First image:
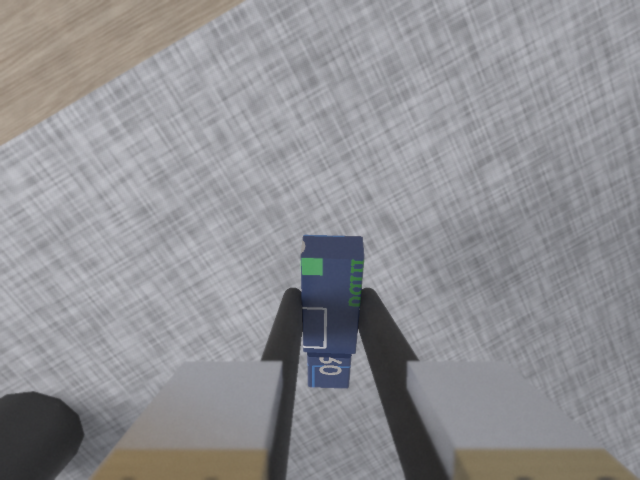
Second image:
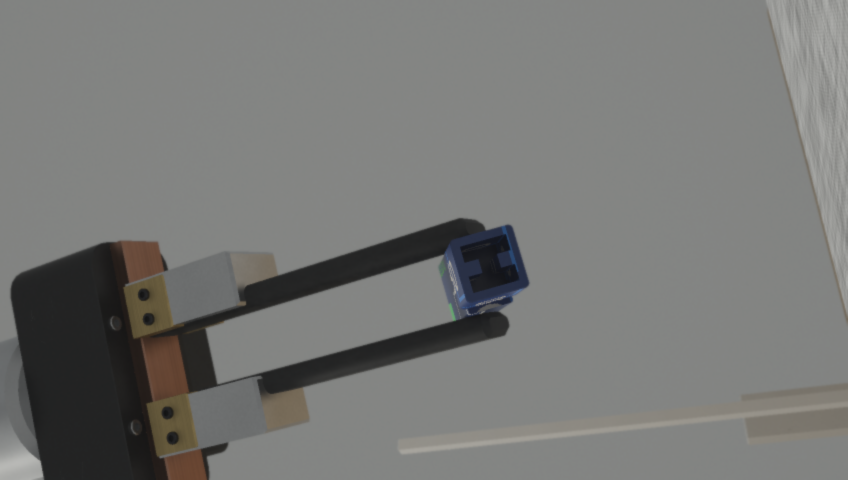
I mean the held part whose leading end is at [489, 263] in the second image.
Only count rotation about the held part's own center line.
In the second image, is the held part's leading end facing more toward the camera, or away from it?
Toward

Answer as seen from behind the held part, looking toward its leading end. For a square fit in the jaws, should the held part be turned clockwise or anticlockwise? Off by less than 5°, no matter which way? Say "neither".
neither
